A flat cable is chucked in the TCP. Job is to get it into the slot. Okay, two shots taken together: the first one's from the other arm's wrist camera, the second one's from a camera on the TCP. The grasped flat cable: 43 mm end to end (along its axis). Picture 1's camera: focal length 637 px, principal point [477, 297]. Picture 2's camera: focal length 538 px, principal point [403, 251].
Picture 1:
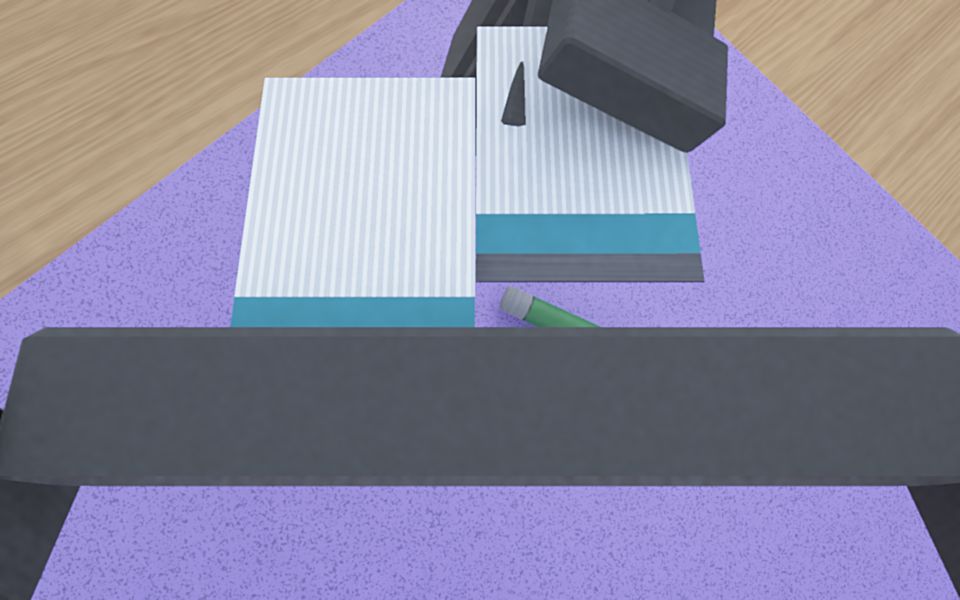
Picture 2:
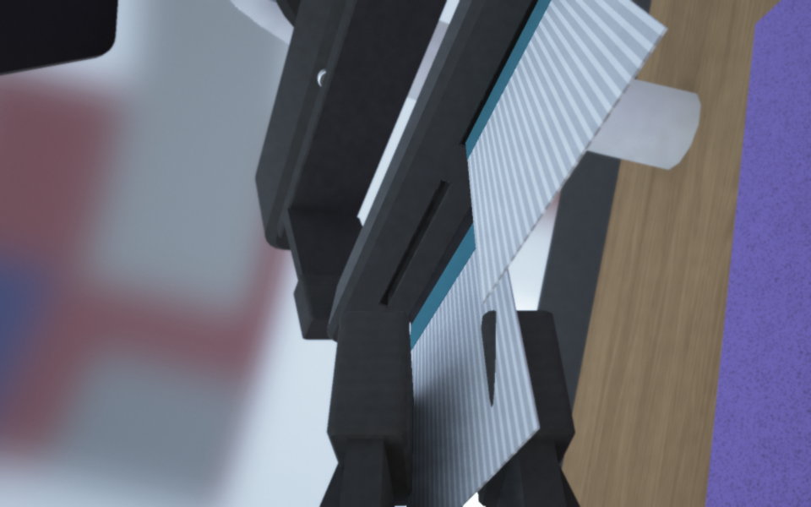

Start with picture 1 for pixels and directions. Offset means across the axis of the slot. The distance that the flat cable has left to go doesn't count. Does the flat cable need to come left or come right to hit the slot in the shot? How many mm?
Right, 9.0 mm
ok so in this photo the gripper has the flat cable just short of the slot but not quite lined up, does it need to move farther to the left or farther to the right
farther to the right
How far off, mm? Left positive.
9.0 mm
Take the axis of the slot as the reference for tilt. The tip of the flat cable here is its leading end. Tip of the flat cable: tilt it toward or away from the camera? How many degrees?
Away, 1.6°
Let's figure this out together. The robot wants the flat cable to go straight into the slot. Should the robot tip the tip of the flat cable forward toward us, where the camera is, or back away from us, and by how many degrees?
Back away from us, 1.6 degrees.
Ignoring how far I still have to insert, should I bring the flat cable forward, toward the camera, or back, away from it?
I should bring it forward.
